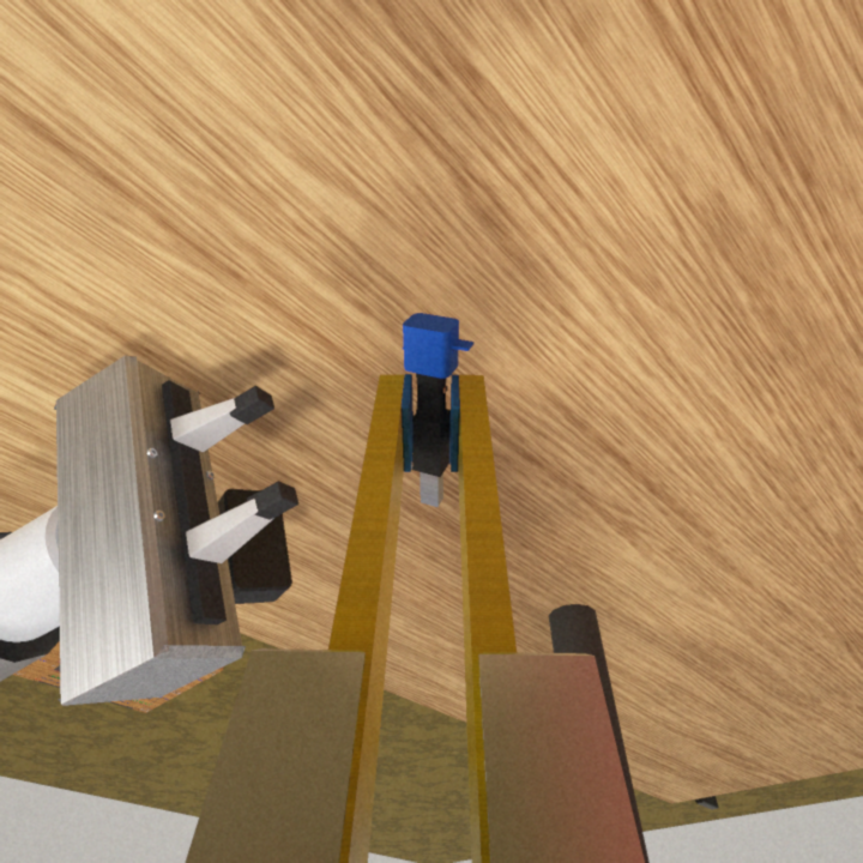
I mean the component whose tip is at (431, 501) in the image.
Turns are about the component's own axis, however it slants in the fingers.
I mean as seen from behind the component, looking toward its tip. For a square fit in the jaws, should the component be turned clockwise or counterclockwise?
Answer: Counterclockwise
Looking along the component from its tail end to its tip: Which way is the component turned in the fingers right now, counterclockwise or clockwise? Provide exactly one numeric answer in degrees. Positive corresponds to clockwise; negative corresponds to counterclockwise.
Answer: 22
